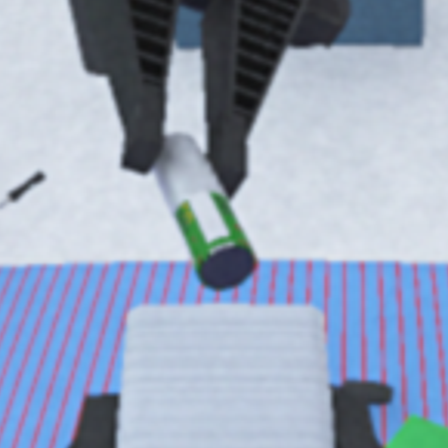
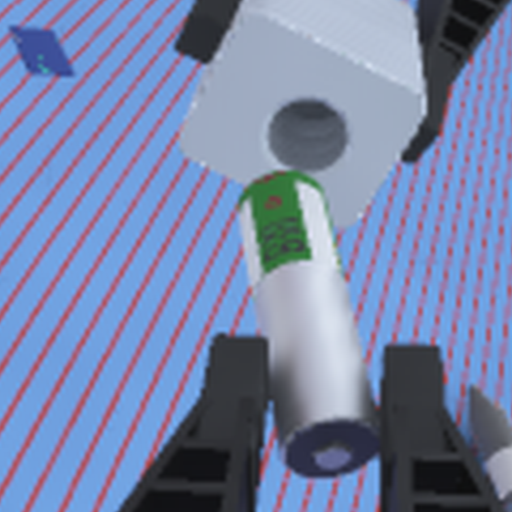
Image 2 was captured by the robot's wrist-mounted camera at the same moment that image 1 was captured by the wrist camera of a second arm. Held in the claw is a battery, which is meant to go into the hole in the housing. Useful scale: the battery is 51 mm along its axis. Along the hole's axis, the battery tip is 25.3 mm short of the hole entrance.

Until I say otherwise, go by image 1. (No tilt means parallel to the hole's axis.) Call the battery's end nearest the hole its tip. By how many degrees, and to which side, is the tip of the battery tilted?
16.7° to the right

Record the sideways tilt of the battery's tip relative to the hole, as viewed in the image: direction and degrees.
Right, 16.7°

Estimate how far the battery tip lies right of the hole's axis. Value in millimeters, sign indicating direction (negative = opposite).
3

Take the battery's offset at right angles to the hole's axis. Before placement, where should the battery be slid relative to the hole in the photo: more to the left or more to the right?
It should be slid more to the left.

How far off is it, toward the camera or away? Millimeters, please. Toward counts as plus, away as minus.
-1 mm

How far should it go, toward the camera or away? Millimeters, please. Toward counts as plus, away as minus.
+1 mm

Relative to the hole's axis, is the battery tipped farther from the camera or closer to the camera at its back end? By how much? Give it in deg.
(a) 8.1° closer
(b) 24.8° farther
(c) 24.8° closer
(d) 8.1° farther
d
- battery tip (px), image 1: x=227, y=268
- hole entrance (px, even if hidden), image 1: x=214, y=357
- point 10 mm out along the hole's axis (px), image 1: x=214, y=318
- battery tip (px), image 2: x=280, y=202
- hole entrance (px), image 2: x=306, y=139
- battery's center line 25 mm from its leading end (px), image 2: x=304, y=314
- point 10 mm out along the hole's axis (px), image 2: x=304, y=163
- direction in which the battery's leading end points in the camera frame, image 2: [-0.17, -0.80, 0.58]
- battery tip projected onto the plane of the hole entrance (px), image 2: x=290, y=138
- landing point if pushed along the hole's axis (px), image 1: x=228, y=360
